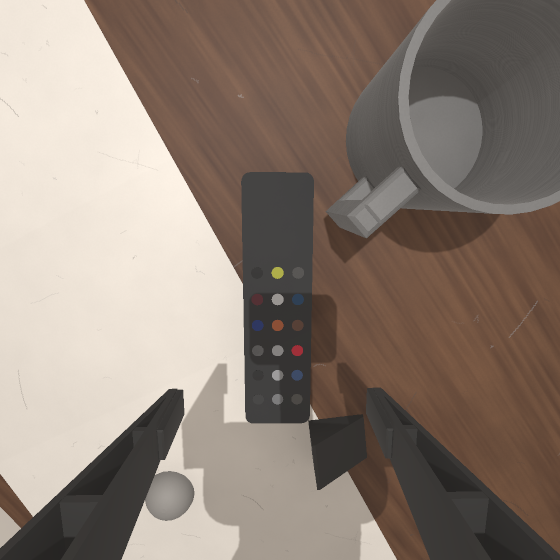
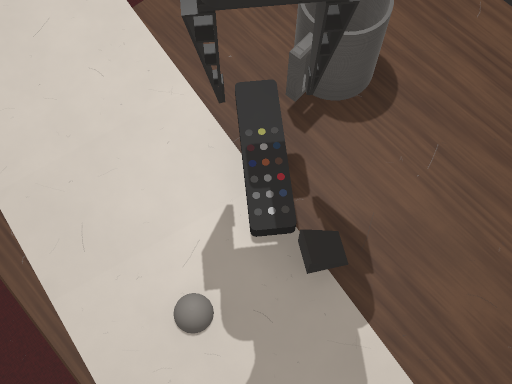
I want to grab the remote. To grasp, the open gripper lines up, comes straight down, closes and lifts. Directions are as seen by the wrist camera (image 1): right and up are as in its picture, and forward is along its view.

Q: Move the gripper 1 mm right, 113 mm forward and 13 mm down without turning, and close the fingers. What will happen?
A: It's held firmly, and lifts cleanly.

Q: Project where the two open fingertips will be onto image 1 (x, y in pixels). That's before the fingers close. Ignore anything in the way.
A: (229, 366) and (328, 365)
